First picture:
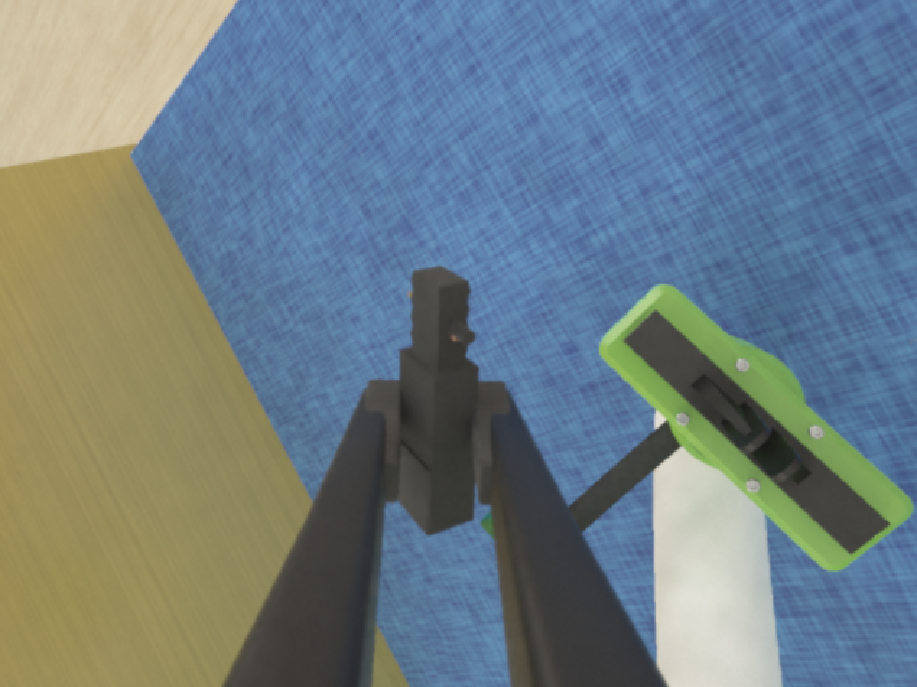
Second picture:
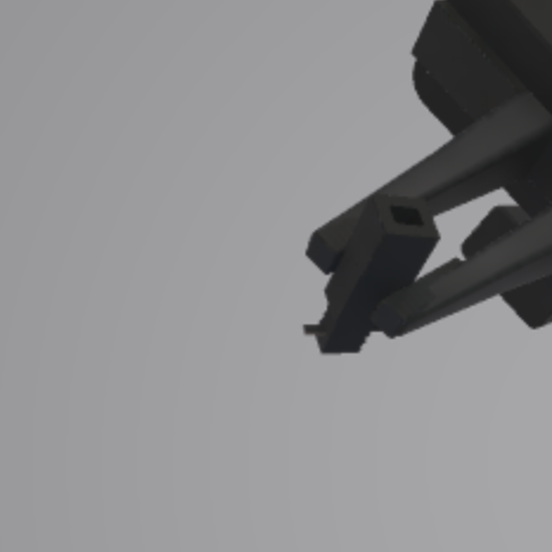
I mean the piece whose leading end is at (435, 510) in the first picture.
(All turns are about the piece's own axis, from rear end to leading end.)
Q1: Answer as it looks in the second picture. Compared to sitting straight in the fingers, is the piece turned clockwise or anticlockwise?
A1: Clockwise

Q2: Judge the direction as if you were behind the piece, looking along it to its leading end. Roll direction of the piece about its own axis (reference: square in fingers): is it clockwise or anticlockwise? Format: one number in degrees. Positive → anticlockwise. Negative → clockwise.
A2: 30
